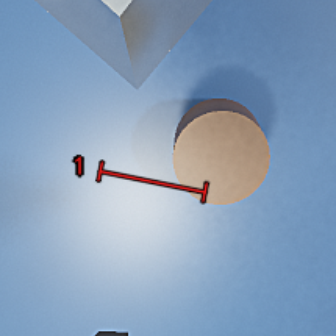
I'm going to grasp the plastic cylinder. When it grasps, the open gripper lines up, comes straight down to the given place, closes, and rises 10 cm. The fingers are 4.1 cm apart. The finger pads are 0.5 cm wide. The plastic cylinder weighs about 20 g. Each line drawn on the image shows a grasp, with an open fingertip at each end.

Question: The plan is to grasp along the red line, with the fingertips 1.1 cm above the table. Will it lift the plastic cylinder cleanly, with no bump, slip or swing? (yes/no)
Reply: no
